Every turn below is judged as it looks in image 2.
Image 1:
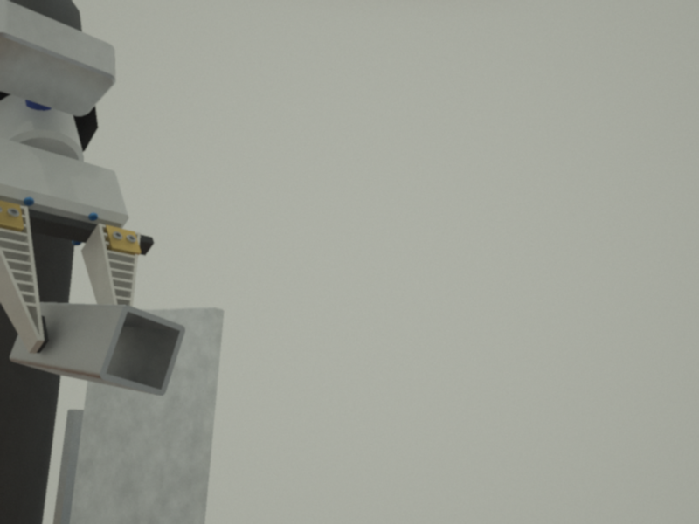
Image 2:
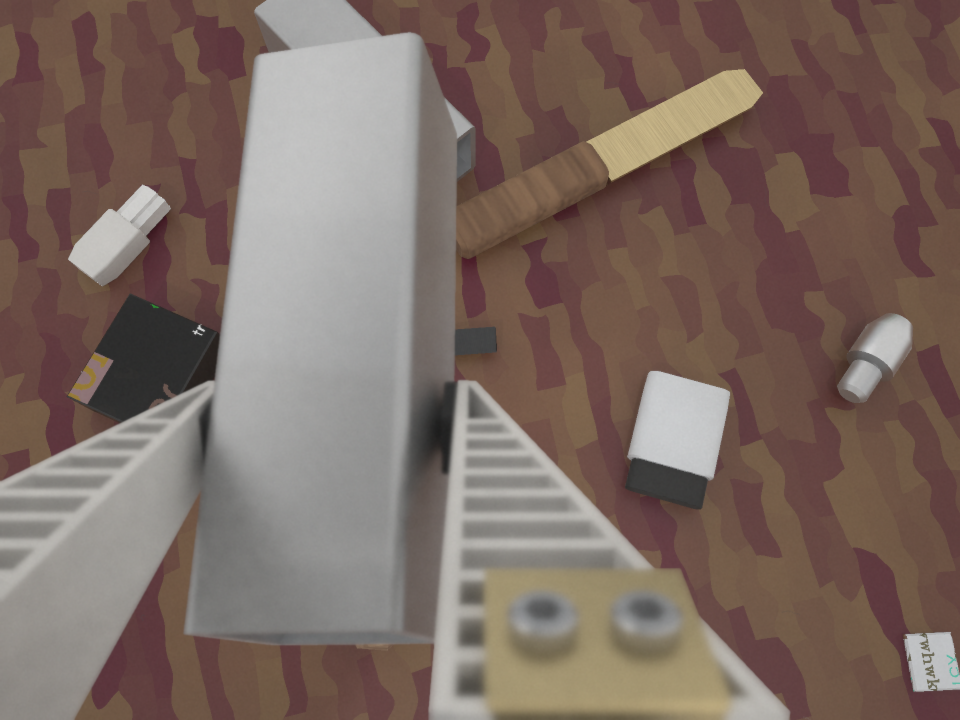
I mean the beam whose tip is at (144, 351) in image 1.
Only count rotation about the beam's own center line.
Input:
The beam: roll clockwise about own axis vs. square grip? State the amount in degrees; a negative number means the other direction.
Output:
-11
